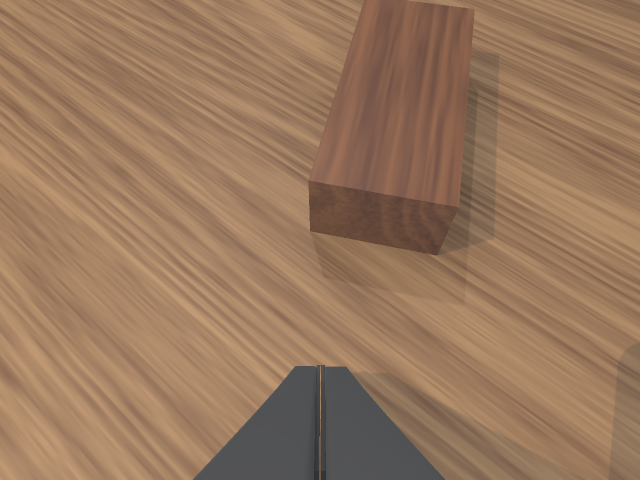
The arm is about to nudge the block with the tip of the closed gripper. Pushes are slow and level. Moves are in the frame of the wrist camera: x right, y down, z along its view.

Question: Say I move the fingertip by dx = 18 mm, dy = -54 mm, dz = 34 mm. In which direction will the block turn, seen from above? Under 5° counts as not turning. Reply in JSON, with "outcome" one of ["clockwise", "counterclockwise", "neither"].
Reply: {"outcome": "neither"}

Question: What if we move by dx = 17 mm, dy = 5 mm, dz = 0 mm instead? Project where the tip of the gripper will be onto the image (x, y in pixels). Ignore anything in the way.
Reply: (388, 404)
